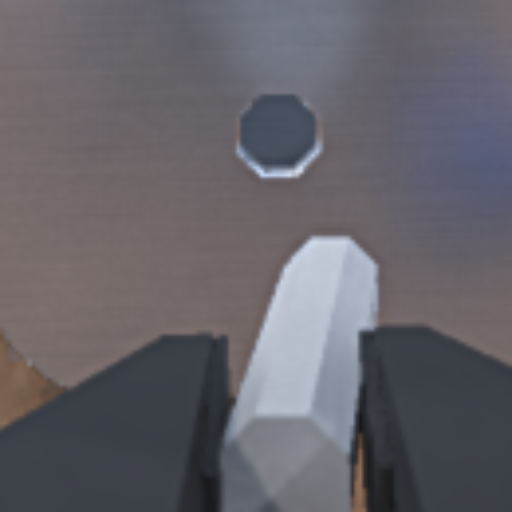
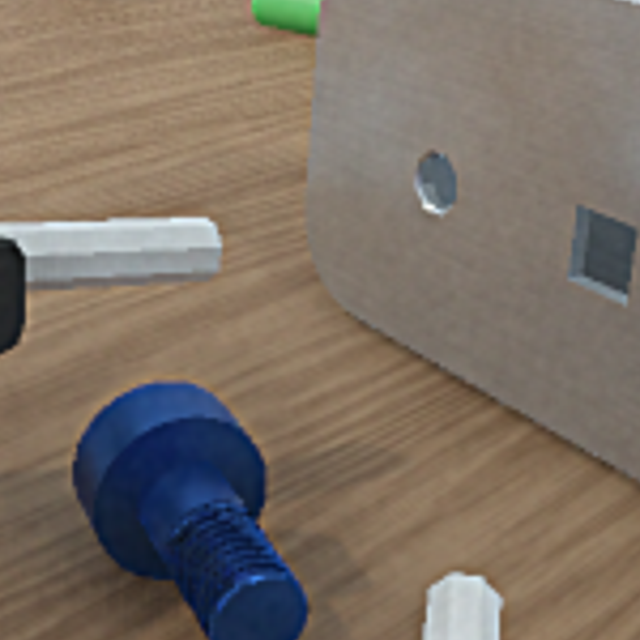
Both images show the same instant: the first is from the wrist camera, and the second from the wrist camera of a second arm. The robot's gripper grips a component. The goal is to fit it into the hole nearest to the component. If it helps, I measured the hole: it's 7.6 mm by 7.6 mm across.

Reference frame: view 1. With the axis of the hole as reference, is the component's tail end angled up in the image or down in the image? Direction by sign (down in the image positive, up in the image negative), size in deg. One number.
-4.9
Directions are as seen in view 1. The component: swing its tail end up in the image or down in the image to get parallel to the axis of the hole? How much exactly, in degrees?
down, 4.9°
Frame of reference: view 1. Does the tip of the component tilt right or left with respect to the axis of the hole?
right
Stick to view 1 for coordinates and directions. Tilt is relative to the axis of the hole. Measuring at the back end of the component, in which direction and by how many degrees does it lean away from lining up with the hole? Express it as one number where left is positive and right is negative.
+5.2°
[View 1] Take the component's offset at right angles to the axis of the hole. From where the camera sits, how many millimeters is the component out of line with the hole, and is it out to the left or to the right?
3.9 mm, to the right
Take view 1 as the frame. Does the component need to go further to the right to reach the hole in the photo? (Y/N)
N
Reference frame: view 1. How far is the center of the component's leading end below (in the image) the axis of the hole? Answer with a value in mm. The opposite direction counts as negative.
2.0
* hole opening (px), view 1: x=278, y=134
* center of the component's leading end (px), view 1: x=331, y=286
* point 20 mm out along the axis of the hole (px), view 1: x=279, y=190
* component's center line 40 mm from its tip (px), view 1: x=288, y=463
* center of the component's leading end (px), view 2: x=206, y=249
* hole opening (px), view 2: x=436, y=182
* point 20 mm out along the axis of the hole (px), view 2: x=317, y=201
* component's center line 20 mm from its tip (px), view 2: x=51, y=256
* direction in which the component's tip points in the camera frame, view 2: [0.87, -0.03, 0.50]
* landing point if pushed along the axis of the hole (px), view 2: x=453, y=205
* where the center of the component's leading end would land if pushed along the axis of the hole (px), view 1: x=318, y=154
